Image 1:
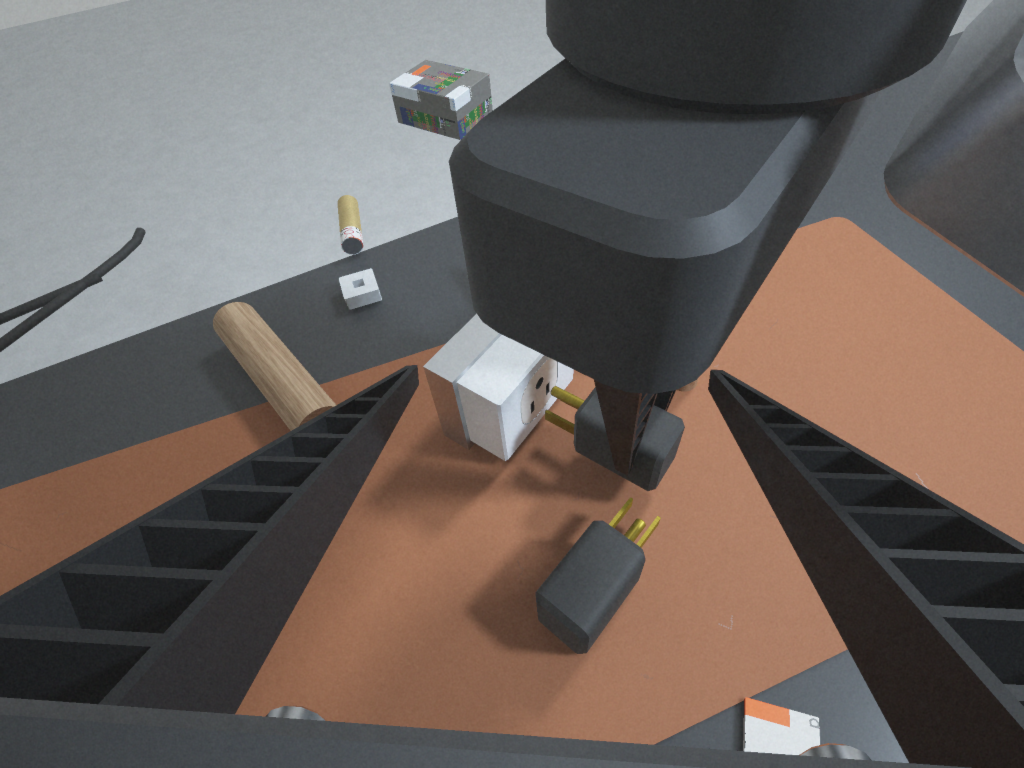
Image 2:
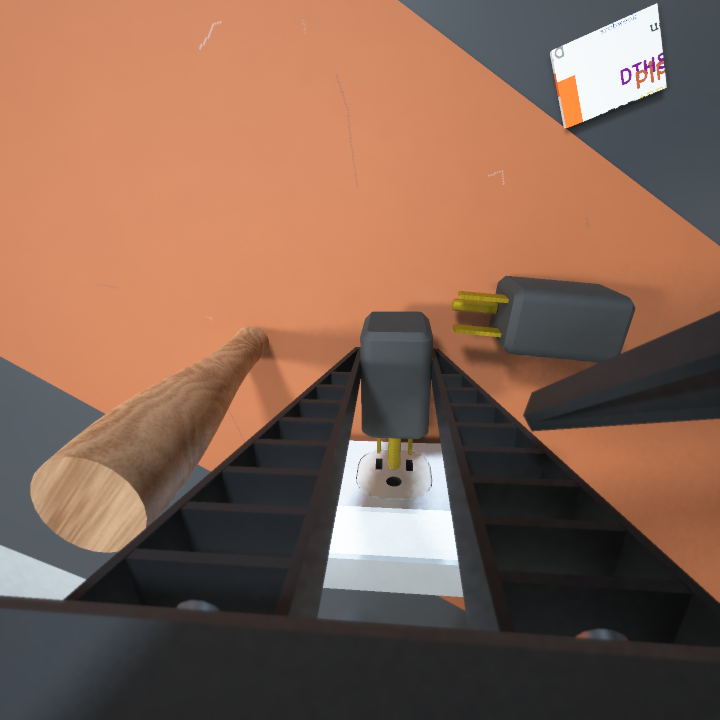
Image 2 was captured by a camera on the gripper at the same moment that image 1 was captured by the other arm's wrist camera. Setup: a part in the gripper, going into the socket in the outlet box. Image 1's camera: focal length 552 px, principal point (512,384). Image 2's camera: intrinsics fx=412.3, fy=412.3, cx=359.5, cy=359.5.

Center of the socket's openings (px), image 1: (539,391)
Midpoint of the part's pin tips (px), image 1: (552,397)
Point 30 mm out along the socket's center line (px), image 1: (597,420)
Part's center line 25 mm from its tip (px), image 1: (601,423)
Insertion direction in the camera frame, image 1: [-0.81, -0.43, 0.40]
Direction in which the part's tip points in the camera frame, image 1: [-0.81, -0.43, 0.40]
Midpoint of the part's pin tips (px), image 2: (394,457)
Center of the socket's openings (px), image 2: (394,472)
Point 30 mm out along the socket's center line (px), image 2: (395,407)
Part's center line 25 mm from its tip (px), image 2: (395,402)
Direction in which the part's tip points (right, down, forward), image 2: [0.02, 0.93, 0.37]
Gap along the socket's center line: 7 mm
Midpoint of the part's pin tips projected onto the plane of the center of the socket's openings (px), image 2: (394,472)
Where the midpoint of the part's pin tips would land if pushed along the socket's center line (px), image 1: (539,391)
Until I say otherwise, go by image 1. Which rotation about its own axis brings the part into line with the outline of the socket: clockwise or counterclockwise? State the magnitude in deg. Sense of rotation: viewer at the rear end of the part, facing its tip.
0°
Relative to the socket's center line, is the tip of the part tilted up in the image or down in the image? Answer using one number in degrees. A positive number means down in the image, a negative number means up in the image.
0
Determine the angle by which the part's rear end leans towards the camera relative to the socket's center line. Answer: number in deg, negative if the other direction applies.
0
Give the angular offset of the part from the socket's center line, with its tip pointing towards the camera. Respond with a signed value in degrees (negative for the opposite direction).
0
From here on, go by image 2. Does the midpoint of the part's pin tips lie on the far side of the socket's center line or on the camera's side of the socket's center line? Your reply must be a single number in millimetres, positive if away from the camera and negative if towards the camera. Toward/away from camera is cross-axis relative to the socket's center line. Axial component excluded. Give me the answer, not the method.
0
